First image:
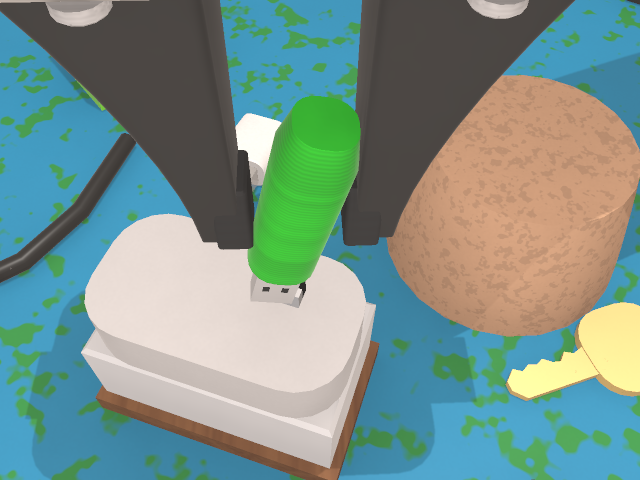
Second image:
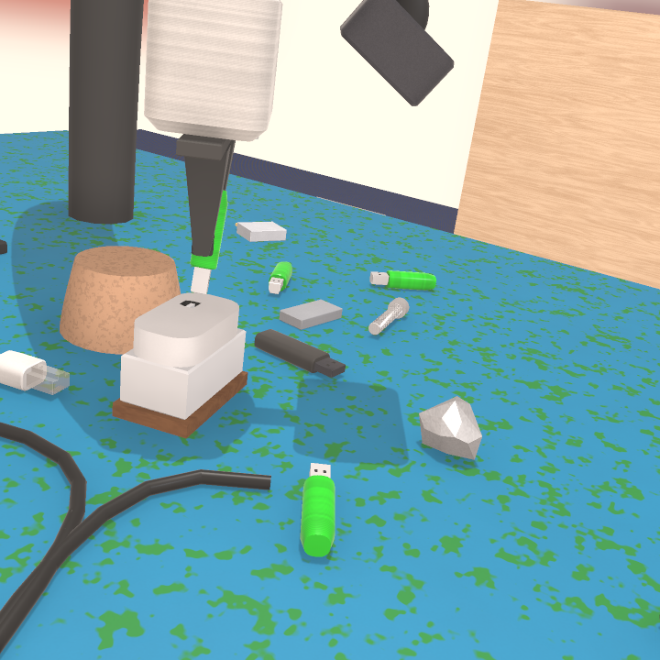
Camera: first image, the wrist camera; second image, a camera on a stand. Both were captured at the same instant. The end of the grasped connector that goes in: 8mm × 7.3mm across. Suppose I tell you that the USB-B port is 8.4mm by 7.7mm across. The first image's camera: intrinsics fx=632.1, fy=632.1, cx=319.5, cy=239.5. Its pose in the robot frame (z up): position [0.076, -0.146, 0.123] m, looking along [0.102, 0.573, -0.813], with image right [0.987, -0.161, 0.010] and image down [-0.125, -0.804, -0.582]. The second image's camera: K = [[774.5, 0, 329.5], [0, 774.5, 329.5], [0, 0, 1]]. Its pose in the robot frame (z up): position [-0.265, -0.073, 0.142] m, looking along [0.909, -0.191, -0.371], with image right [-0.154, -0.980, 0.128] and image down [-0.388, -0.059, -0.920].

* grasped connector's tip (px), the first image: [270, 286]
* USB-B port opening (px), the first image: [285, 287]
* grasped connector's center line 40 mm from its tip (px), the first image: [313, 159]
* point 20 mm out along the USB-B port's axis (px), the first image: [282, 230]
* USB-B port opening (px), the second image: [189, 303]
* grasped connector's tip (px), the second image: [198, 292]
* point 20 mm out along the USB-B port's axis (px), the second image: [192, 263]
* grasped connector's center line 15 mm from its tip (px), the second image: [204, 260]
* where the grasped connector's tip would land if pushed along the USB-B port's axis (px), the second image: [197, 306]
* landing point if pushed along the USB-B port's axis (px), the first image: [272, 304]
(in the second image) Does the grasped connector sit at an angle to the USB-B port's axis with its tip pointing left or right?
left
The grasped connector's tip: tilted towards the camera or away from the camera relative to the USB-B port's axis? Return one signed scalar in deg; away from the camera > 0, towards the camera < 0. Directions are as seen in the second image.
-11
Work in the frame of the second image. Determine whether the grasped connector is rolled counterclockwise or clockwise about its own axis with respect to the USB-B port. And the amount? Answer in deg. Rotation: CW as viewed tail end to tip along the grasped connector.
counterclockwise, 21 deg
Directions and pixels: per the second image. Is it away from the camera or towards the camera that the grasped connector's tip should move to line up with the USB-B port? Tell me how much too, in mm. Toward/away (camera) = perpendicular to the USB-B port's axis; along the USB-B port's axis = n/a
away, 3 mm
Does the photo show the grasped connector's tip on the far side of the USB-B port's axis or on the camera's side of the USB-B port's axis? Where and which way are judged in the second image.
camera's side
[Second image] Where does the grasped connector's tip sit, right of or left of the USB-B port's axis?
right
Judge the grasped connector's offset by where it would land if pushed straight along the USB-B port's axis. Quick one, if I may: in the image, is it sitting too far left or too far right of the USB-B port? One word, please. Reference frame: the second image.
right
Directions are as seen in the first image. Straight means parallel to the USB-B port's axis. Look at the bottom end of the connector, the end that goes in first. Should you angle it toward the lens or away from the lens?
toward
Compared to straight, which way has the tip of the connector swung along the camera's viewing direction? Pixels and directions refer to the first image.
Away from the camera
